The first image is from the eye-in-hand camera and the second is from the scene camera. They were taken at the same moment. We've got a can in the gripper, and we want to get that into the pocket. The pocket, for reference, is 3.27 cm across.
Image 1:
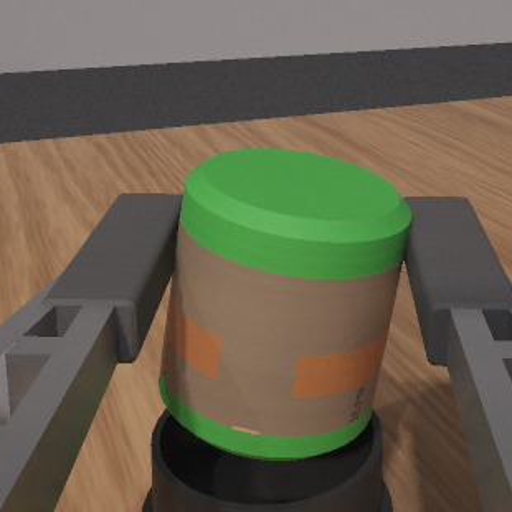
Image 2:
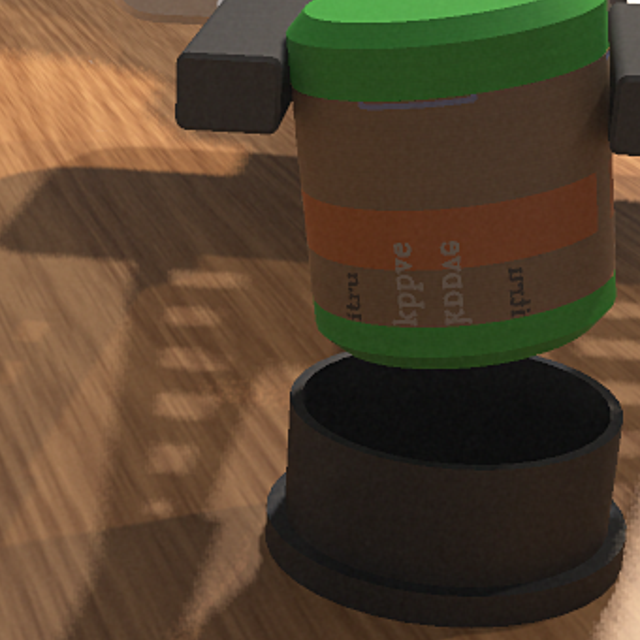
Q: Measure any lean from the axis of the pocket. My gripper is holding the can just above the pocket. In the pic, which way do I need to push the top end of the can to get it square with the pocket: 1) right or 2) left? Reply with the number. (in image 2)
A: 1
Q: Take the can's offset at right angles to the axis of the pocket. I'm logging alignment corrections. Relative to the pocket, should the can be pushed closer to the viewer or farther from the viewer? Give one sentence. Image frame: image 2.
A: It should be pushed closer to the viewer.
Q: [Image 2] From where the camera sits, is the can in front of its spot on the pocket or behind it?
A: behind
